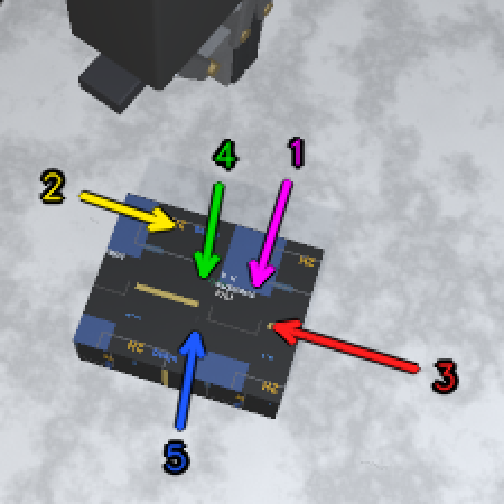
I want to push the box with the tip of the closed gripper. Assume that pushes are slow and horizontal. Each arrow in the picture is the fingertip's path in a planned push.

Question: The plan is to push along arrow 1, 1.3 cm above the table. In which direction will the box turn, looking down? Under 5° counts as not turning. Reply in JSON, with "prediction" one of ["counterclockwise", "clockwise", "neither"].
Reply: {"prediction": "clockwise"}
